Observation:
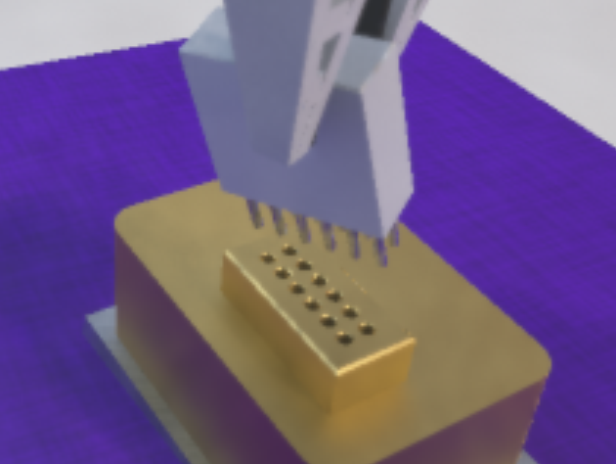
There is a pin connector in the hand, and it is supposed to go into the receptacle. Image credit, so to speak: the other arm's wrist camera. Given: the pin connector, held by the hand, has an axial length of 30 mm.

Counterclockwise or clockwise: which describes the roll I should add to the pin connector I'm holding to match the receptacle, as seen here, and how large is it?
Clockwise, 27°.
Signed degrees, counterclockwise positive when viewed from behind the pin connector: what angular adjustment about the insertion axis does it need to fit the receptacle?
-27
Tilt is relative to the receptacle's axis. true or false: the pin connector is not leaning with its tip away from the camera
false
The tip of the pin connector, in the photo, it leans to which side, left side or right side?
right
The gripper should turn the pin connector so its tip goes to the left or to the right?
So the tip goes to the left.
